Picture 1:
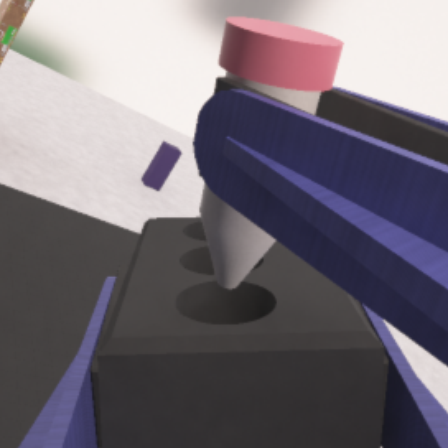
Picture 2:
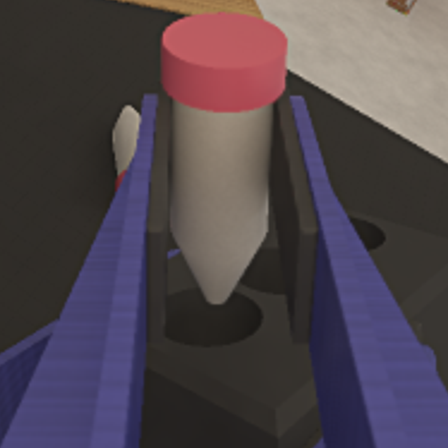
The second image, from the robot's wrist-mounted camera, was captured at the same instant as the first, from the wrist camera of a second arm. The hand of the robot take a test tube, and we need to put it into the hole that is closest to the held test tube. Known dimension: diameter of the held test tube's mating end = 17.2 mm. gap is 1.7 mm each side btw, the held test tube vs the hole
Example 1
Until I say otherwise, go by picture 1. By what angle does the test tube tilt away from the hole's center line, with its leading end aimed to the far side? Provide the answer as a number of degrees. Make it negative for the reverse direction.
11
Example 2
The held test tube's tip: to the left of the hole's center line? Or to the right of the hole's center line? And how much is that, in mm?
0 mm
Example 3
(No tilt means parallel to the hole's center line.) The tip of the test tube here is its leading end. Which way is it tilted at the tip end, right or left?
left
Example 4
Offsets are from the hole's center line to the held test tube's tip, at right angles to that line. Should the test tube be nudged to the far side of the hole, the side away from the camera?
No
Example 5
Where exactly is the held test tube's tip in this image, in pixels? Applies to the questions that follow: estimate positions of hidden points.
(227, 282)
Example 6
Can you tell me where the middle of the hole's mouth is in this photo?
(225, 300)
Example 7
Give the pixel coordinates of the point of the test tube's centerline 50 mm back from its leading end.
(282, 42)
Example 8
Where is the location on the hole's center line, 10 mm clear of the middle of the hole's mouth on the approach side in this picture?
(225, 253)
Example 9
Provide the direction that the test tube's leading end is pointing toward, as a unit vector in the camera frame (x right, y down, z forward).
[-0.18, 0.92, 0.34]
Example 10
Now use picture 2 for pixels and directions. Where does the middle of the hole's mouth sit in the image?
(206, 315)
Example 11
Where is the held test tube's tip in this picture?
(216, 295)
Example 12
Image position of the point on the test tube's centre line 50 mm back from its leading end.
(224, 49)
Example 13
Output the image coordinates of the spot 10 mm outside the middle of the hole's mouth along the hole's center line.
(207, 260)
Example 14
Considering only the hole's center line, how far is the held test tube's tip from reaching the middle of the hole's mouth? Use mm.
3 mm
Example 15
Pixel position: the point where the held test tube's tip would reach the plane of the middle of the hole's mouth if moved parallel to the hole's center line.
(216, 311)
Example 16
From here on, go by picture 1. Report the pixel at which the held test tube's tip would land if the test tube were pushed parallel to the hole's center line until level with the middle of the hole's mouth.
(227, 296)
